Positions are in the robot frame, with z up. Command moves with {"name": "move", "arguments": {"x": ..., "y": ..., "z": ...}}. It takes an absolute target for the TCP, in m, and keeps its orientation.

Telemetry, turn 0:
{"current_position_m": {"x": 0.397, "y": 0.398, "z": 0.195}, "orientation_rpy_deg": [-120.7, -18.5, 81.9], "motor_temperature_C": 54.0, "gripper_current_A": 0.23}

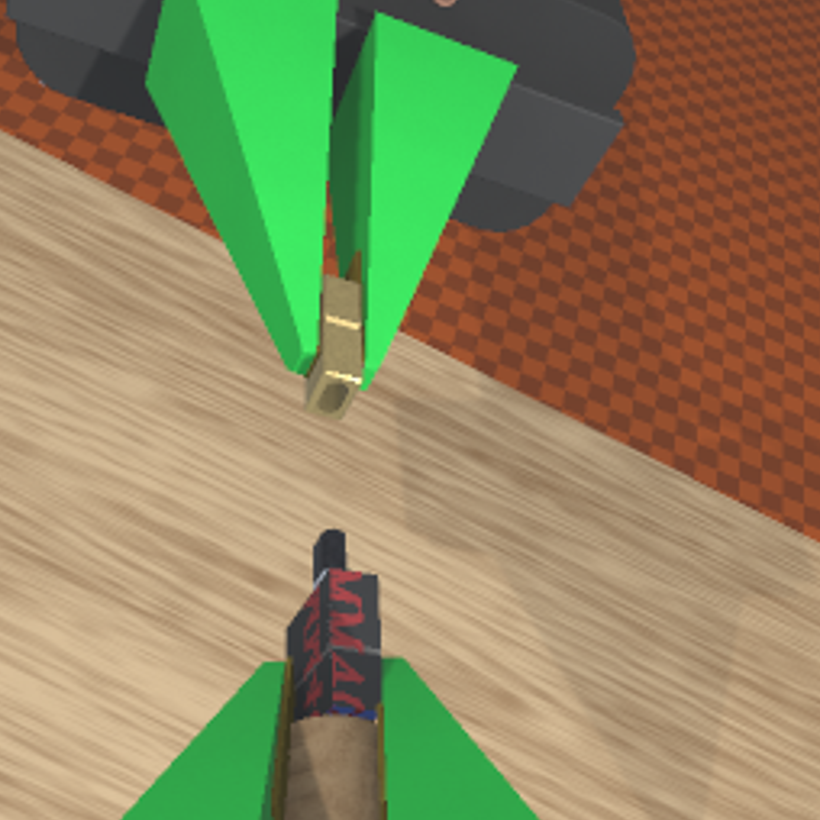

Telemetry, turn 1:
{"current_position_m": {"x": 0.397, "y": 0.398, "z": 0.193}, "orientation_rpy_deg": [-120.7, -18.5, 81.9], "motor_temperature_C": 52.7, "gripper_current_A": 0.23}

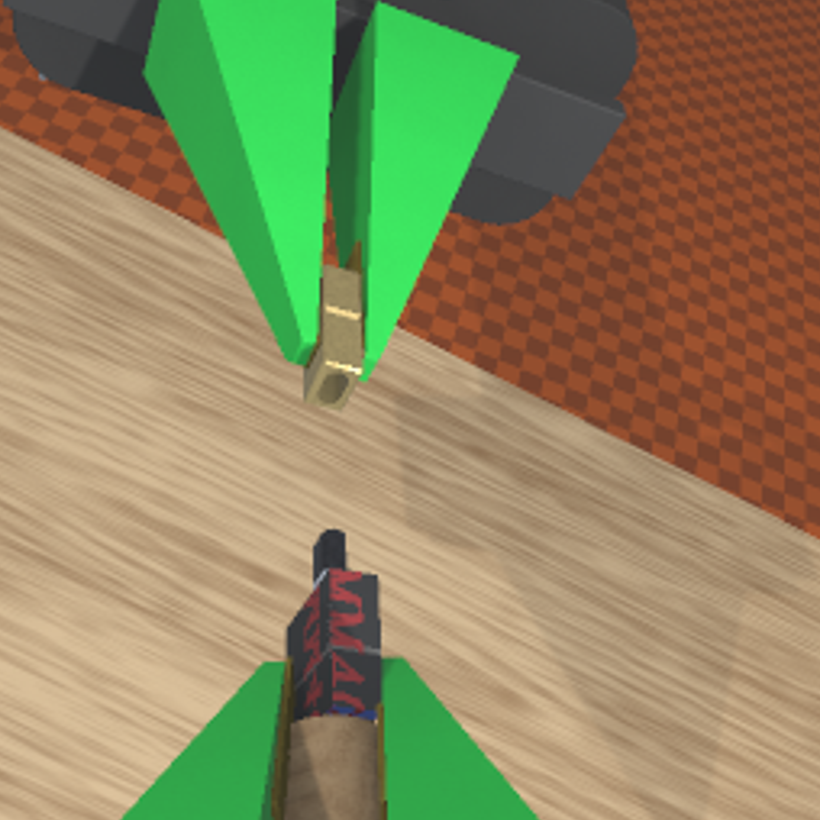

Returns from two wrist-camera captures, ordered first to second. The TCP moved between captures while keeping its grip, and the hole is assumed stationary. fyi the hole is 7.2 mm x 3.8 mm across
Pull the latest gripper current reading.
0.23 A
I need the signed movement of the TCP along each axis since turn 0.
{"x": 0.000, "y": 0.000, "z": -0.002}
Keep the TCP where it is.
{"name": "move", "arguments": {"x": 0.397, "y": 0.398, "z": 0.193}}
